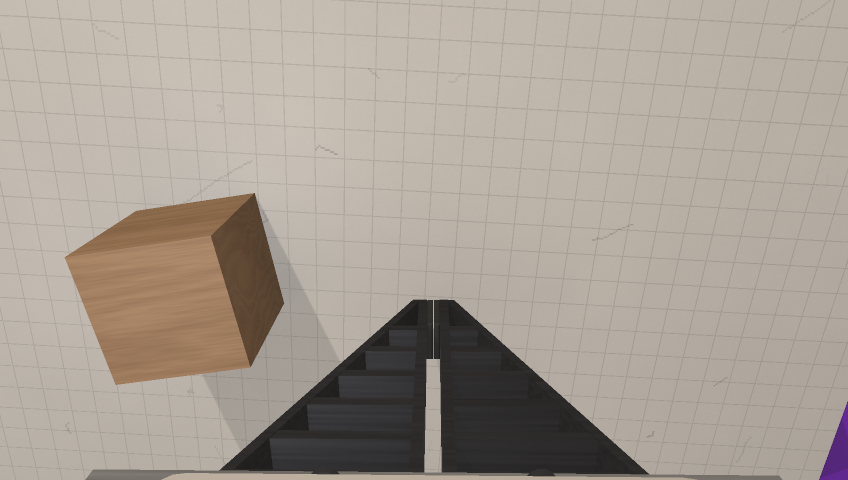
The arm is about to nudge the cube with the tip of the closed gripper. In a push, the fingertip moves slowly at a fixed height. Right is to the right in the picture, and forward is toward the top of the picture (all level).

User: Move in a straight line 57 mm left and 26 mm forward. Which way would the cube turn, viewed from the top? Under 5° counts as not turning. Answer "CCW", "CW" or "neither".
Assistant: CCW

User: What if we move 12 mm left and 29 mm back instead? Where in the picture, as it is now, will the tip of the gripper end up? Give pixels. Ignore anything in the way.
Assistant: (392, 400)

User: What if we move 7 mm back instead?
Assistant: (433, 337)

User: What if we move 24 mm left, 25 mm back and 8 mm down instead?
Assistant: (357, 374)

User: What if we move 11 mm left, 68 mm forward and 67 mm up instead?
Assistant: (359, 108)
